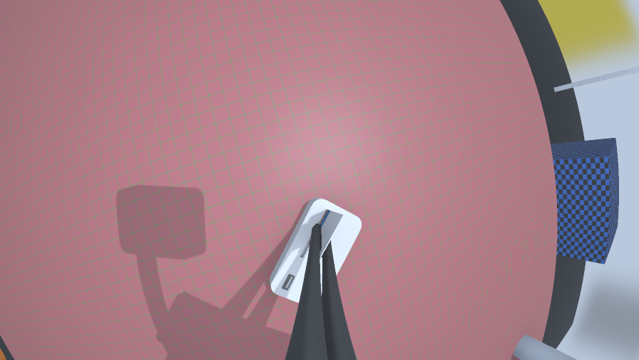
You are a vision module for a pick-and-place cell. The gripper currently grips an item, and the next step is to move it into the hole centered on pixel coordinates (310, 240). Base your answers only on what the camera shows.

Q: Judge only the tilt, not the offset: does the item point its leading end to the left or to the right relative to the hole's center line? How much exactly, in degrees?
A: right, 1 degree

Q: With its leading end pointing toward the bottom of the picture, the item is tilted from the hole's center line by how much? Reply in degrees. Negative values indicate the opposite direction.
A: 2

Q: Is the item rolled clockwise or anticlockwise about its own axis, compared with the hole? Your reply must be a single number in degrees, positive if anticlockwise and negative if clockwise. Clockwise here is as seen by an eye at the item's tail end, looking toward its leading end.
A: -2

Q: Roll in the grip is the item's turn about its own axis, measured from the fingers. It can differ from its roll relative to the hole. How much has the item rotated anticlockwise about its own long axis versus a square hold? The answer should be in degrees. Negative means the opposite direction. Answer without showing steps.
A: 0

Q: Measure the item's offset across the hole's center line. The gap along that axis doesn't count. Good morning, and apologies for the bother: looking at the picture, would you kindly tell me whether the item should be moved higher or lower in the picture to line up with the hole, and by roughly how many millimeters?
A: Lower, by 9.5 mm

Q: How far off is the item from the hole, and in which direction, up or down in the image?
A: 9.5 mm up

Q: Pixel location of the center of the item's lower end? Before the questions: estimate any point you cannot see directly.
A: [317, 226]

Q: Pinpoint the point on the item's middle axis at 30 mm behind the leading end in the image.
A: [329, 234]

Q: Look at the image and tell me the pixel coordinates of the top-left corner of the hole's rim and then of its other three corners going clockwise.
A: [318, 221], [321, 222], [302, 258], [300, 256]

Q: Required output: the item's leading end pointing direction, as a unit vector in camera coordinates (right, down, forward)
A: [-0.22, 0.03, 0.98]

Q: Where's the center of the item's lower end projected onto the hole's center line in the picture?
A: [310, 240]

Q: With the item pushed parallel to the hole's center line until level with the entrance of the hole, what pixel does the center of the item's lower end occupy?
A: [317, 226]
